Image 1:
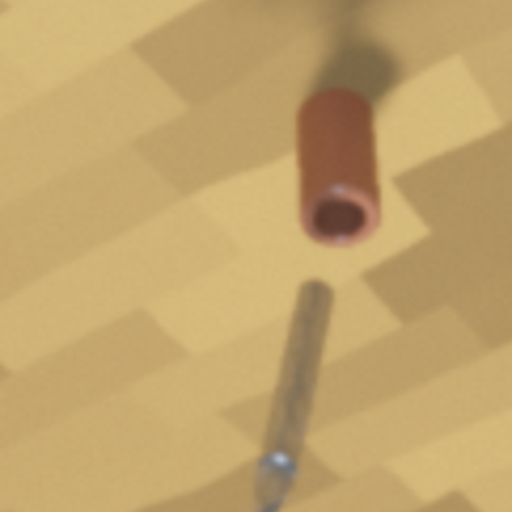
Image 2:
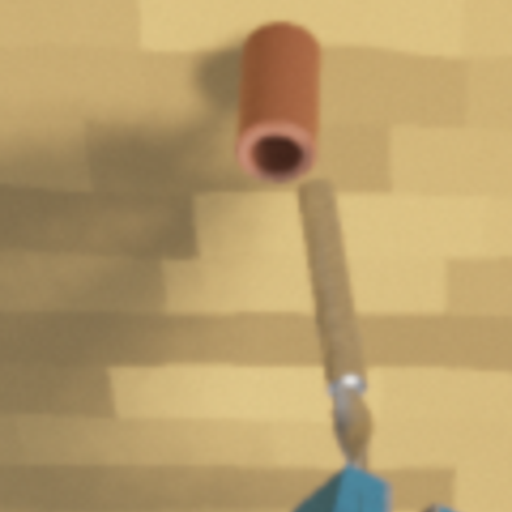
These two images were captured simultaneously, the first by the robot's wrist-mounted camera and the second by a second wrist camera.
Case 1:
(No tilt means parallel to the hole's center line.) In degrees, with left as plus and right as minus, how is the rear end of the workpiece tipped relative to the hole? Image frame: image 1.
+10.3°

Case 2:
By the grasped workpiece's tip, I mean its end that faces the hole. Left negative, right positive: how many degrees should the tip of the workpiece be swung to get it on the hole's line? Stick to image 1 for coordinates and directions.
-10.3°

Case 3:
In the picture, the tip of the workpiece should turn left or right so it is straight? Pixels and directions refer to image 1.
left

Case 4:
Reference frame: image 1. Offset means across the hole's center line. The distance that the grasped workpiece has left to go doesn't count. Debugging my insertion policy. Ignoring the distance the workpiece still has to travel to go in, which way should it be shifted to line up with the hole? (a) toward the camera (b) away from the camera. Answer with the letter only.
a

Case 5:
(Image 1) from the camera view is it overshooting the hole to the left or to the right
to the left

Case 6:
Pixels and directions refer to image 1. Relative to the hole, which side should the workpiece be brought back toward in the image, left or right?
Right

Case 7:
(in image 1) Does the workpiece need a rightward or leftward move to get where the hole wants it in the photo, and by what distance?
Rightward, 3 mm
